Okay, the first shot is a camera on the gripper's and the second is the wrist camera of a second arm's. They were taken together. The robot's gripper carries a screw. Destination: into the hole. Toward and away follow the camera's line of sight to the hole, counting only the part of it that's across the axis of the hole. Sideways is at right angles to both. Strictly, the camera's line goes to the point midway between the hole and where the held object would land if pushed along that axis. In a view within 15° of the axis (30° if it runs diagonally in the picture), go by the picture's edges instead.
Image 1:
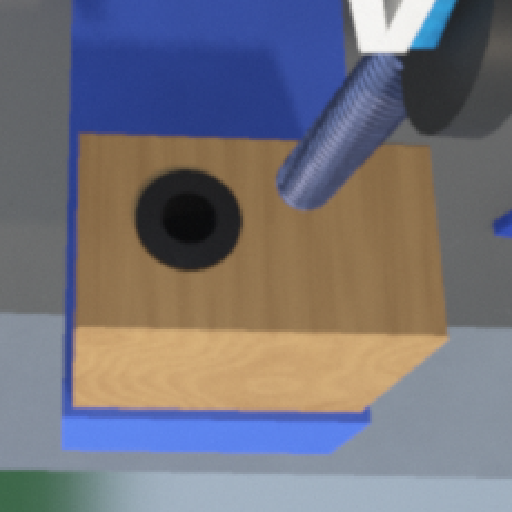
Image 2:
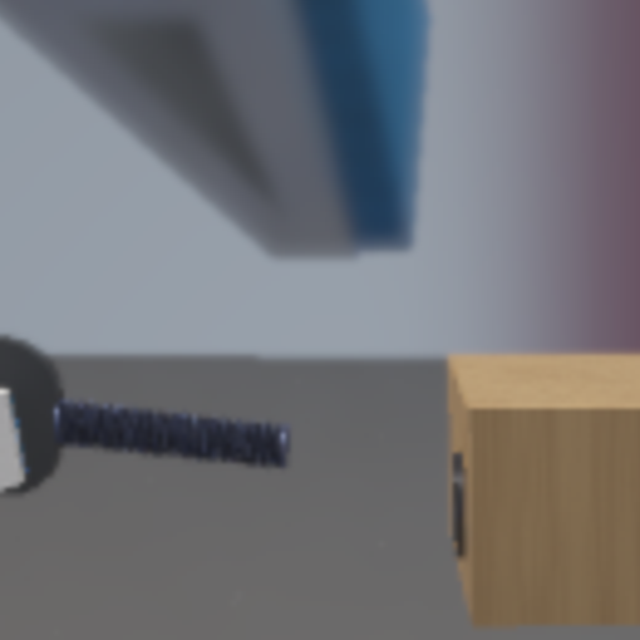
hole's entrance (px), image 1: (189, 217)
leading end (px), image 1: (303, 184)
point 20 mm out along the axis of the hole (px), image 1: (212, 133)
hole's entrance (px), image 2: (454, 505)
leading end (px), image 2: (287, 447)
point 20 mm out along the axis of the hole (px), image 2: (291, 506)
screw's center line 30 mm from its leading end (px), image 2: (41, 420)
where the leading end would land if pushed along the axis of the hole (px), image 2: (450, 447)
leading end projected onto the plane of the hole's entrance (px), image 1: (263, 262)
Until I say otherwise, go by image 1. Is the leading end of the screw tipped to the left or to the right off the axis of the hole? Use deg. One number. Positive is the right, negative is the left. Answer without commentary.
-6.0
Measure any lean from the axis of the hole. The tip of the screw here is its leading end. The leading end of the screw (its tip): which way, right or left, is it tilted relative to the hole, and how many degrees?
Left, 6.0°
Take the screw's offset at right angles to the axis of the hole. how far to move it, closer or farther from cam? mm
farther, 2.0 mm
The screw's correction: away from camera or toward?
Away from the camera.
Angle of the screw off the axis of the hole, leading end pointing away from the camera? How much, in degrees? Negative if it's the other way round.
3.8
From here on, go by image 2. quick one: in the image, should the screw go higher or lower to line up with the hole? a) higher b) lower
b
